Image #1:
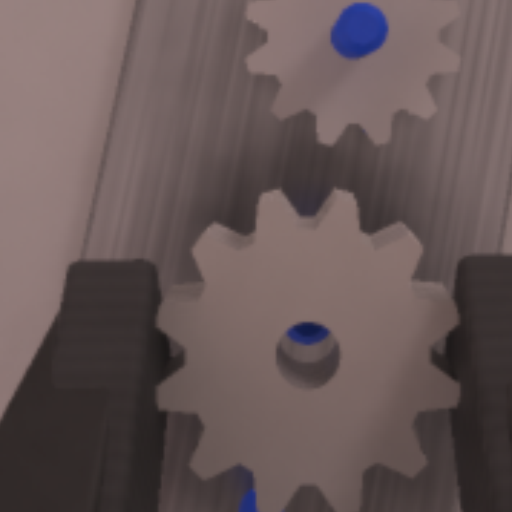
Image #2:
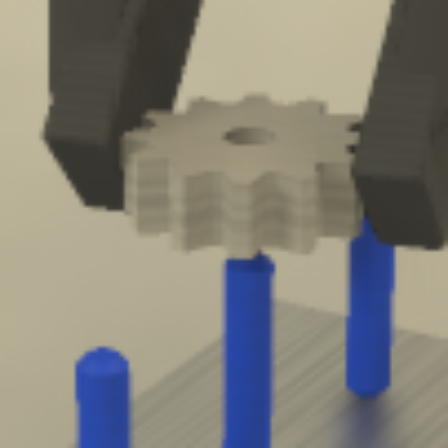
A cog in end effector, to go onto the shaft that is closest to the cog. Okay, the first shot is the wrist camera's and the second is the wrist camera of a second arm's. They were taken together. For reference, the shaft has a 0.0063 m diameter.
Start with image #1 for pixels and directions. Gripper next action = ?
It's lined up and straight, so push it straight on.
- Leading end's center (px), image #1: x=307, y=331
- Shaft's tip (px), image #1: x=307, y=319
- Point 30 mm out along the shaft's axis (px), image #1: x=308, y=399
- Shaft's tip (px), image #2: x=249, y=254
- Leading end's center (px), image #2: x=249, y=210
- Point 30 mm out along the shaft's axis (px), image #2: x=251, y=26
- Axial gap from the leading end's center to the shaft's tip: 6.1 mm
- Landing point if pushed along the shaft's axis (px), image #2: x=249, y=254
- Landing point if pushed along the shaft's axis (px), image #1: x=307, y=319
